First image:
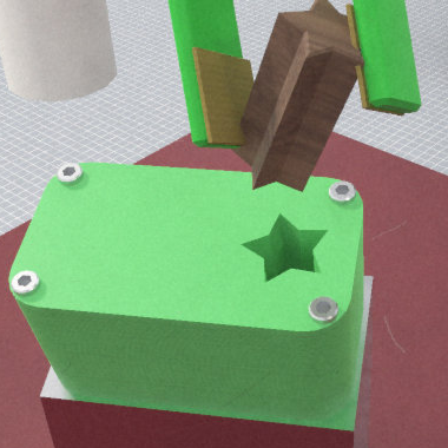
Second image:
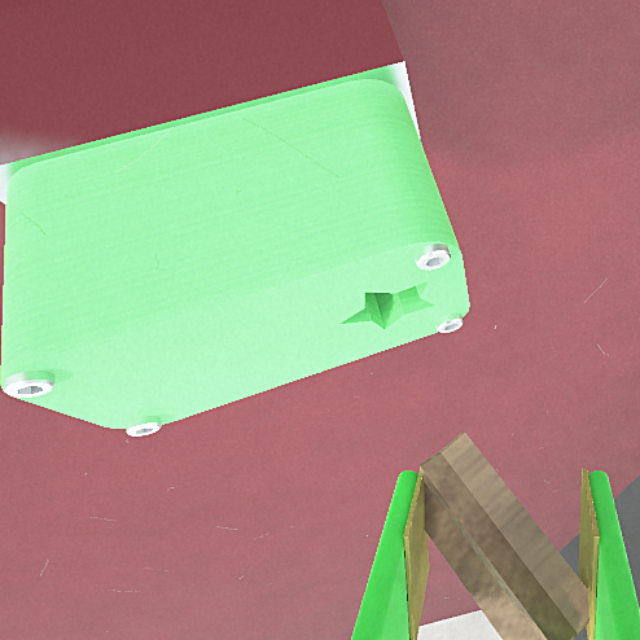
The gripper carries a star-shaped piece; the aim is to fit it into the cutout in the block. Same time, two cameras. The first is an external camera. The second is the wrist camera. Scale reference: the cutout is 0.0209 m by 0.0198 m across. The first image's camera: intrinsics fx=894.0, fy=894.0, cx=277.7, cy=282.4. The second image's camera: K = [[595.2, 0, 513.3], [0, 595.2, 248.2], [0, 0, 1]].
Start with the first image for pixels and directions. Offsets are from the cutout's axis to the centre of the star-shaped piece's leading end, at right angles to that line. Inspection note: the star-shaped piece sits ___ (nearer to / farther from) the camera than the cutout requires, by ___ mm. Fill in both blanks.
Nearer to, 3.4 mm
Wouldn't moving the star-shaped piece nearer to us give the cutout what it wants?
No
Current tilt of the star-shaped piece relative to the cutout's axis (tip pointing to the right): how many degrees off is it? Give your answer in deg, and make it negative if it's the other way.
-19.0
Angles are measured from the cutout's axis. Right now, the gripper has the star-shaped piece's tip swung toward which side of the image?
Left
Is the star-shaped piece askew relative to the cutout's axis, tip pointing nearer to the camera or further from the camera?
Further
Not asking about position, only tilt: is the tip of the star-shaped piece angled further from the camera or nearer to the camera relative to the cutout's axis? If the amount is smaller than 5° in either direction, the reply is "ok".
Further
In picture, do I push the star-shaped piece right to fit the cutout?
Yes
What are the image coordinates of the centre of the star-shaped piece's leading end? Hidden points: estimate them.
(272, 163)
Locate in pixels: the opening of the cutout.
(287, 248)
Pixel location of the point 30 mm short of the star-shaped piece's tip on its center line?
(316, 58)
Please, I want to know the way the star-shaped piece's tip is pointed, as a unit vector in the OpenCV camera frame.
[-0.26, 0.50, 0.83]
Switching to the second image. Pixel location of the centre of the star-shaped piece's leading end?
(435, 459)
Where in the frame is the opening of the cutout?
(391, 307)
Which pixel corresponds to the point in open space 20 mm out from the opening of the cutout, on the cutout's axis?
(417, 398)
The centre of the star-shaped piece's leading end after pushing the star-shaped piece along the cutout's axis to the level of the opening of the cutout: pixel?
(393, 313)
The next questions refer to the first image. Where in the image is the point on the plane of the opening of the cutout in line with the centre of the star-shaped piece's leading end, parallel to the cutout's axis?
(283, 260)
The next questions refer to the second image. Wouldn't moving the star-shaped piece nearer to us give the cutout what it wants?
Yes
